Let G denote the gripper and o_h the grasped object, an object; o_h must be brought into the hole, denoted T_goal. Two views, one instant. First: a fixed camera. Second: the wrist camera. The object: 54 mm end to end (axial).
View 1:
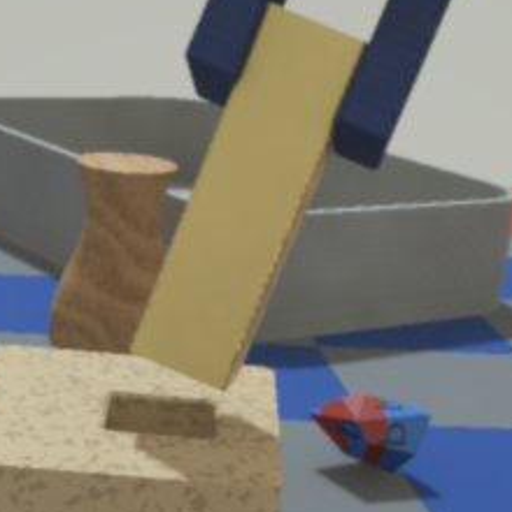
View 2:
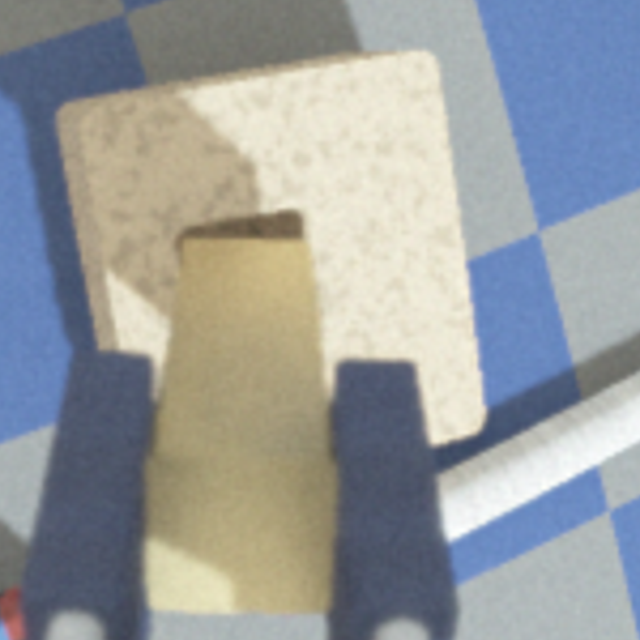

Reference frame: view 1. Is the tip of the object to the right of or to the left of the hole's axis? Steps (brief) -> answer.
Leading end at (183, 366), hole at (161, 414)
Gap along the axis ≈ 8.1 mm
Pushed straight in, it lands at (179, 415)
Its miss has a component of 18.2 px right
Scale that way ≈ 6.42 px/mm
Offset = 18.2 / 6.42 = 2.8 mm
Final answer: Right

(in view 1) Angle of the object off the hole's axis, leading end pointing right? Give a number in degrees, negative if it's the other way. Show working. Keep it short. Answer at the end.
Leading end at (183, 366)
50 mm back along its center line: (311, 53)
If it were straight, that would be at (212, 28)
The difference has a component of 103.0 px right
At about 6.98 px/mm, that's 103.0 / 6.98 = 14.8 mm
Its rear end leans asin(14.8 / 50) = 17° that way, so its leading end points left
Final answer: -17

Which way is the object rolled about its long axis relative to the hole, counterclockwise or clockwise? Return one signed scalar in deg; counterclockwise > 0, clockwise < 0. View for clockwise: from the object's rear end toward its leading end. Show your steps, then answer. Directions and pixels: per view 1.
Across its leading end, its midline runs from (137, 346) to (230, 386)
Matched to the hole, that would run from (136, 347) to (230, 384)
So it's rolled about 10° clockwise
Final answer: -10

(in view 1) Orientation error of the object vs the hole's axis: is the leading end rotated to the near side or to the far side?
Near side

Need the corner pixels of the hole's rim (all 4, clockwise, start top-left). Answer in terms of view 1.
(111, 392), (216, 401), (215, 438), (102, 428)

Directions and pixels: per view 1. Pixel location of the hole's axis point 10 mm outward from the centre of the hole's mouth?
(166, 353)

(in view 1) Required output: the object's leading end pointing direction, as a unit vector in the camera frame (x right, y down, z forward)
[-0.38, 0.90, 0.22]

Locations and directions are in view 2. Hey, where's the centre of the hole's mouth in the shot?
(250, 282)

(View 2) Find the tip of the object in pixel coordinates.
(246, 299)

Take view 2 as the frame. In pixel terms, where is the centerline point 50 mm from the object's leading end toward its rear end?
(240, 515)

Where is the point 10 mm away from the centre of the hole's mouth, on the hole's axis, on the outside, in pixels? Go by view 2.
(271, 296)

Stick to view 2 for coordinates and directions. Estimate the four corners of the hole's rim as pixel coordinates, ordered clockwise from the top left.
(175, 231), (301, 205), (321, 330), (198, 359)

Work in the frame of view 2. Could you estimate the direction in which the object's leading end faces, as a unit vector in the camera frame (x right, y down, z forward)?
[-0.04, -0.30, 0.95]

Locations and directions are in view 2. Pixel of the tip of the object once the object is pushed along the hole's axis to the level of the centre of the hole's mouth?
(229, 288)

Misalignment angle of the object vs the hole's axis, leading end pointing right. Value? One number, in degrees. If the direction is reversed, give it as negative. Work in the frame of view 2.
15
